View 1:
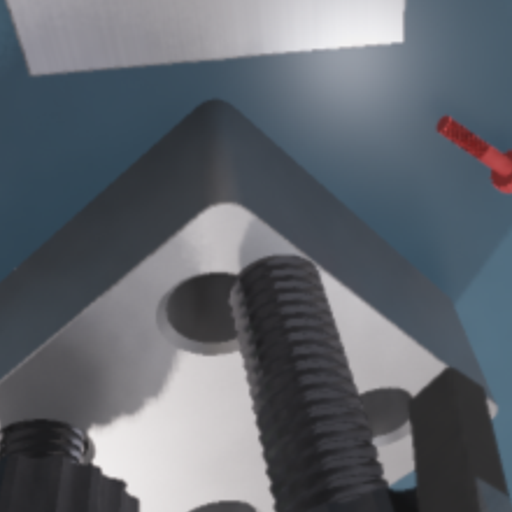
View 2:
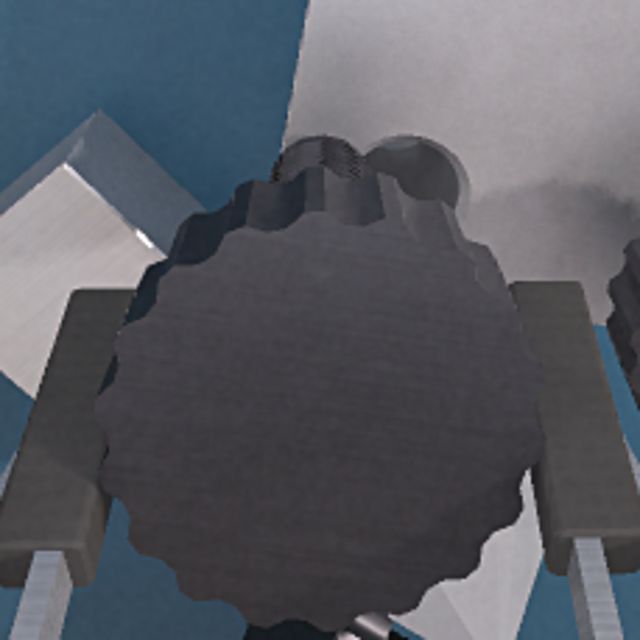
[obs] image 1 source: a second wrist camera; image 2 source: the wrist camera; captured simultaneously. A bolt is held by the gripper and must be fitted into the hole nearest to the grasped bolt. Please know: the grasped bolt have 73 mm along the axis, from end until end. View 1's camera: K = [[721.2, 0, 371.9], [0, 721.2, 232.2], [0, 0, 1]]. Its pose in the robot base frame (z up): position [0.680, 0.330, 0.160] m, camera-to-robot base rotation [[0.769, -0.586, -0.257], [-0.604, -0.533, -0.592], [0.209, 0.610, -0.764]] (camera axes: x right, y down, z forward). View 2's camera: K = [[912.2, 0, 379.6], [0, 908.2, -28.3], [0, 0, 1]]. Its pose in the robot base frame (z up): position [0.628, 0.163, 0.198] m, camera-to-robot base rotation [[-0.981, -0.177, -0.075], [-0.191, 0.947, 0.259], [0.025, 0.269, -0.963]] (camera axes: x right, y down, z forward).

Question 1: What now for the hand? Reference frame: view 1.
Swing the bolt's back end 5° left and 7° toward the camera, pivoting on its tip. Move the bolt 12.9 mm left and 9.4 mm away from the camera. Then guide it straight in.
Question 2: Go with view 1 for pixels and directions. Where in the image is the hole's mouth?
(216, 315)
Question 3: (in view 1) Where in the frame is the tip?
(274, 284)
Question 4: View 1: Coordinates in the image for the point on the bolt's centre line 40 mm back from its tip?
(320, 454)
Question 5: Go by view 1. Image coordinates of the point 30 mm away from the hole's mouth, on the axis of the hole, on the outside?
(223, 427)
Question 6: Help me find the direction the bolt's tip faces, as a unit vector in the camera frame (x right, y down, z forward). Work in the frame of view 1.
[-0.29, -0.69, 0.66]
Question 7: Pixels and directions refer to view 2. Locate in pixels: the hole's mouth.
(404, 196)
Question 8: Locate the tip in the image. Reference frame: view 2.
(321, 184)
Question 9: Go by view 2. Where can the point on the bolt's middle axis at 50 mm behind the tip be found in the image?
(323, 319)
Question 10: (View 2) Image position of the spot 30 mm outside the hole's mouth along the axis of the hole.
(413, 292)
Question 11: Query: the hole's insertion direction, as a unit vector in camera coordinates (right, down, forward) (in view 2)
[-0.02, -0.27, 0.96]
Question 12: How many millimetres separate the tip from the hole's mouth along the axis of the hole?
2.6 mm
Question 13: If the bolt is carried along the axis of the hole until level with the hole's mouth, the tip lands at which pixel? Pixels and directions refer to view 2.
(322, 177)
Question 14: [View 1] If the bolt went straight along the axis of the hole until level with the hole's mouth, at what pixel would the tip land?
(273, 276)
